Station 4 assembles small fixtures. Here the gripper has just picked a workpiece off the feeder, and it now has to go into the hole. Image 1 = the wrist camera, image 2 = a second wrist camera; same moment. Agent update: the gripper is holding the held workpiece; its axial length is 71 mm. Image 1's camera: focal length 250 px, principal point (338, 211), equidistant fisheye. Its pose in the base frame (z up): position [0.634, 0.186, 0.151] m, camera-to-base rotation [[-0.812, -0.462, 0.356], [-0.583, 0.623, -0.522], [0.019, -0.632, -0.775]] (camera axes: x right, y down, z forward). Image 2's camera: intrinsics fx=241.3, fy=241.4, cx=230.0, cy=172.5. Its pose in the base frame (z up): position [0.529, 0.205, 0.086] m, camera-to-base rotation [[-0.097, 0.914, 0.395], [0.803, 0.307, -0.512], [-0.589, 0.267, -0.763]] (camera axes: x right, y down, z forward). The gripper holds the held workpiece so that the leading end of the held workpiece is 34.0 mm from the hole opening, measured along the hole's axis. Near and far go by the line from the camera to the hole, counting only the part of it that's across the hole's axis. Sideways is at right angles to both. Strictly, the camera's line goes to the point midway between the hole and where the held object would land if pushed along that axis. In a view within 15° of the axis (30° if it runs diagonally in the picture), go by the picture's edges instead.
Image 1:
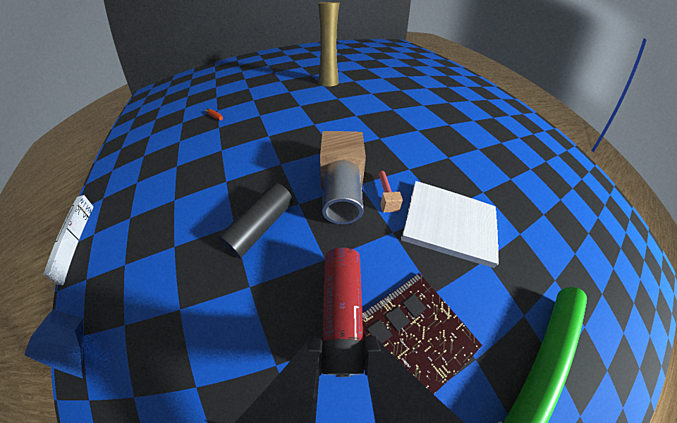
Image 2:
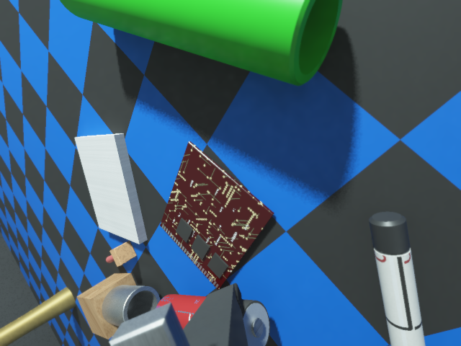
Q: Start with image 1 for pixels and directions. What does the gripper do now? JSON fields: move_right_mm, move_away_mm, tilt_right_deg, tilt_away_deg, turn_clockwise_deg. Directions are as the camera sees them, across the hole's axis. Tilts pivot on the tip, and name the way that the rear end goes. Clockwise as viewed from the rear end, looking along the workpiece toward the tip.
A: {"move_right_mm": 0.4, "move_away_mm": -0.3, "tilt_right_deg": 0, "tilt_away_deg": 0, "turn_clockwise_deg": 0}
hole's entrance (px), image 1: (342, 212)
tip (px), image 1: (342, 256)
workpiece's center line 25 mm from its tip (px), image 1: (342, 294)
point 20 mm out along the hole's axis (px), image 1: (342, 236)
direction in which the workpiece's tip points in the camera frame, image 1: [0.00, -0.78, 0.63]
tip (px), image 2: (169, 312)
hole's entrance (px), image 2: (143, 308)
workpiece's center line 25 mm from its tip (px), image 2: (193, 316)
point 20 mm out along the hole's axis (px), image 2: (157, 310)
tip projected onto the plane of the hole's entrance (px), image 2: (143, 308)
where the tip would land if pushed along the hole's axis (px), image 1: (342, 212)
